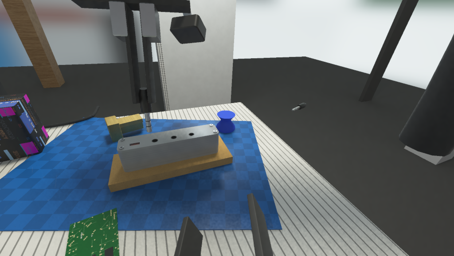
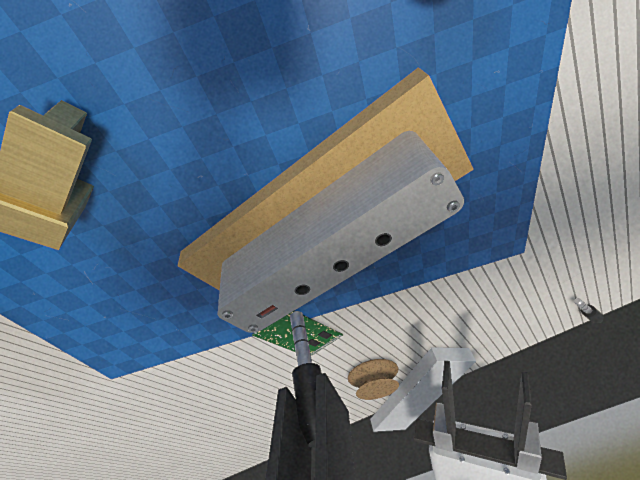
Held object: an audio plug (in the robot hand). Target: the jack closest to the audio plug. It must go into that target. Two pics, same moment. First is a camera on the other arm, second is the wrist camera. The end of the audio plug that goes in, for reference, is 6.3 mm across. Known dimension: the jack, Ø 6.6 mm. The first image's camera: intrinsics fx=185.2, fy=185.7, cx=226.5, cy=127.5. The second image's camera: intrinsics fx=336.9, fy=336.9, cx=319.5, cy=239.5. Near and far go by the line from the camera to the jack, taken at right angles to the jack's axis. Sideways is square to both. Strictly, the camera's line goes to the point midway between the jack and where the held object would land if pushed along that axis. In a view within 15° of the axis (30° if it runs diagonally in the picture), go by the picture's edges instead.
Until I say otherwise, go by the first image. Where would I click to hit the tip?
[149, 131]

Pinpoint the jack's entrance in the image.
[154, 140]

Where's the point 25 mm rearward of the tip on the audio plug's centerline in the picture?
[147, 114]

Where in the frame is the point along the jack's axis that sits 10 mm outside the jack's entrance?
[153, 134]

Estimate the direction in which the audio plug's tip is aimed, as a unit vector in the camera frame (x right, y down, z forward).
[-0.09, 0.86, 0.51]

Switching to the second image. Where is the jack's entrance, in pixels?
[302, 289]

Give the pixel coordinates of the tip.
[296, 314]

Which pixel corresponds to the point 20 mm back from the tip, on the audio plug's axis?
[302, 350]

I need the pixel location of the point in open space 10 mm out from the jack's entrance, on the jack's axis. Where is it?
[304, 305]

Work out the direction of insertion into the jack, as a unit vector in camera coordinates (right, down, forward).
[-0.15, -0.66, 0.74]

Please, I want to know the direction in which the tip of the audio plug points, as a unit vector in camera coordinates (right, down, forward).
[-0.20, -0.64, 0.75]

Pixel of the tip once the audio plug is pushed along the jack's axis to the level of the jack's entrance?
[293, 292]

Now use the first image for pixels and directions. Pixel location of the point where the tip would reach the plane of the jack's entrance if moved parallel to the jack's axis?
[151, 140]

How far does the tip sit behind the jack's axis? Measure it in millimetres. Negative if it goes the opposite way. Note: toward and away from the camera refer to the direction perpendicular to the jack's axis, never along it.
2

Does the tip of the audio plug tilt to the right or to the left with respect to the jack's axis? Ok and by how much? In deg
left, 3°

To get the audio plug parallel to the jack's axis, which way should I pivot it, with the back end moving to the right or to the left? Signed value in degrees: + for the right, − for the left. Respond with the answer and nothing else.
-3

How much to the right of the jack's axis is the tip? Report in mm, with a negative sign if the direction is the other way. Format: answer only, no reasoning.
-4

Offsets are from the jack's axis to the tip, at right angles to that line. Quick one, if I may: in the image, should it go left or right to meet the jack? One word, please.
right
